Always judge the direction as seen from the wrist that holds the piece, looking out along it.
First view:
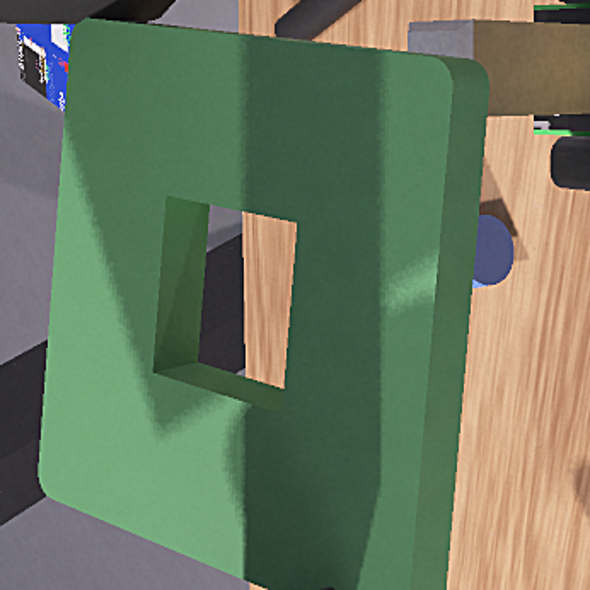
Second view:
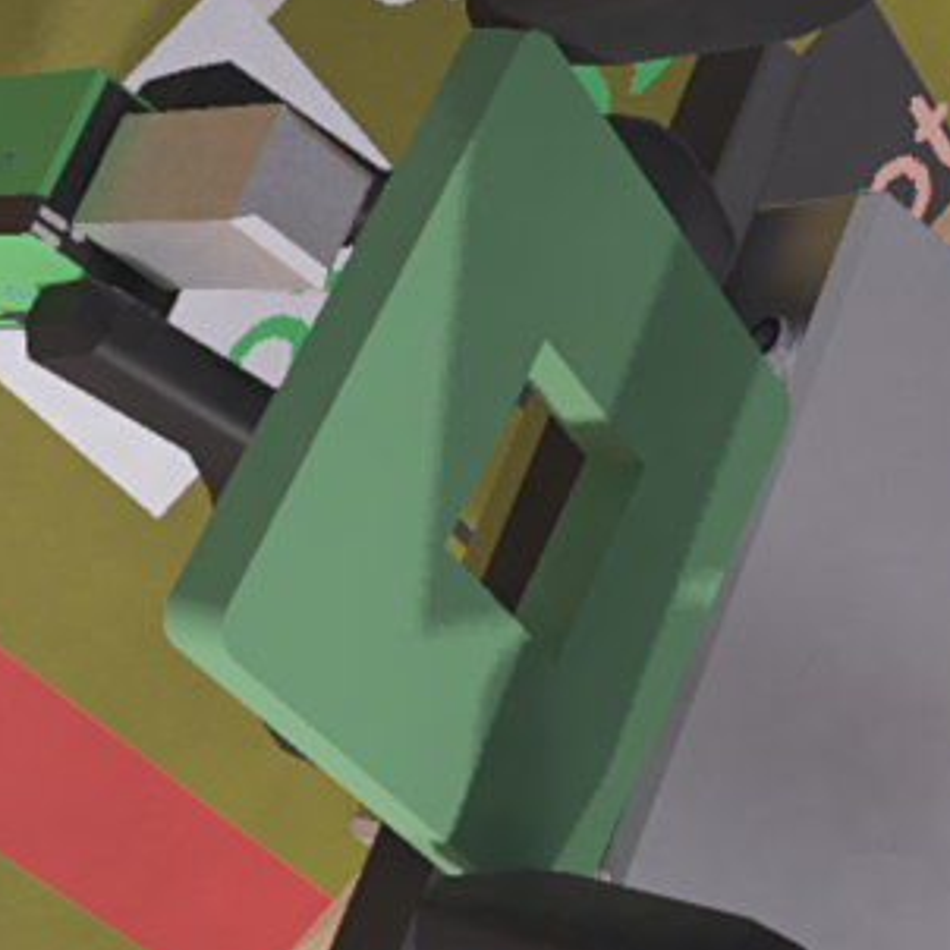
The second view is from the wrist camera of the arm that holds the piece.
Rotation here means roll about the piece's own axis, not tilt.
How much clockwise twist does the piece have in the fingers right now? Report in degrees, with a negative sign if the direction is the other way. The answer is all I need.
30
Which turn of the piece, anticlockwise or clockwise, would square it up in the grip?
Anticlockwise
